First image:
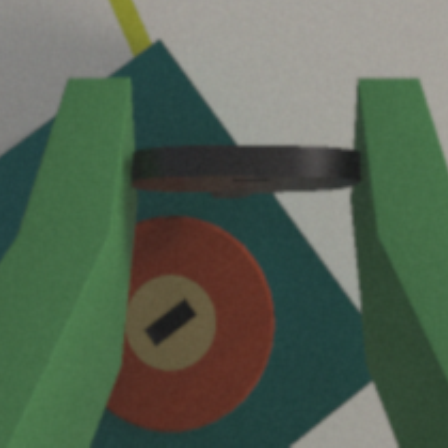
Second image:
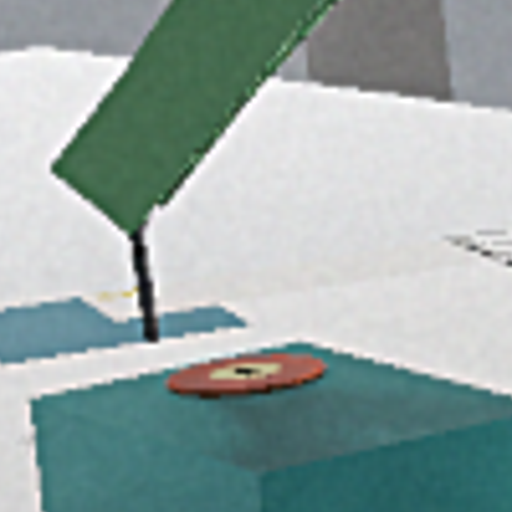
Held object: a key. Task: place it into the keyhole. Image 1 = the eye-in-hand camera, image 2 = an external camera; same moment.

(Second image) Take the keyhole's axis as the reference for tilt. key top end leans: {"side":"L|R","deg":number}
{"side":"L","deg":2}
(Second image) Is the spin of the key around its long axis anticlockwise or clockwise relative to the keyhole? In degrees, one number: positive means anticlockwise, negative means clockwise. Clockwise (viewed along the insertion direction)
-37
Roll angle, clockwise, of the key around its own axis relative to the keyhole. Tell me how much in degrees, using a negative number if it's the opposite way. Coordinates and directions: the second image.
+37
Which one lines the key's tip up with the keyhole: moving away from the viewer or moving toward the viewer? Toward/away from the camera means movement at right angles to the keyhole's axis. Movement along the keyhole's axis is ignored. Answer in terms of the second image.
toward
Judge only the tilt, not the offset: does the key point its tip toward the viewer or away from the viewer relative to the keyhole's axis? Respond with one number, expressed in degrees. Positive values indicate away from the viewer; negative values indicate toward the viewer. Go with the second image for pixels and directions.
-7
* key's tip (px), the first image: [221, 190]
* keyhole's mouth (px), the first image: [170, 322]
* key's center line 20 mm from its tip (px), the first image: [234, 179]
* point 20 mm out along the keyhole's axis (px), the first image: [157, 337]
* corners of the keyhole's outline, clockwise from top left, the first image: [143, 329], [185, 297], [197, 315], [155, 347]
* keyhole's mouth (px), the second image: [245, 371]
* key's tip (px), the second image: [152, 343]
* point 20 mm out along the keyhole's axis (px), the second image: [232, 258]
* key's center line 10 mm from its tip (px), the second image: [143, 286]
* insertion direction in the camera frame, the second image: [0.12, 0.99, 0.05]
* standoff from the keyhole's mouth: 4.9 mm
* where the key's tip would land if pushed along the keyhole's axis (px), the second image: [155, 370]
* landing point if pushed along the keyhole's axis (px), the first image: [222, 191]
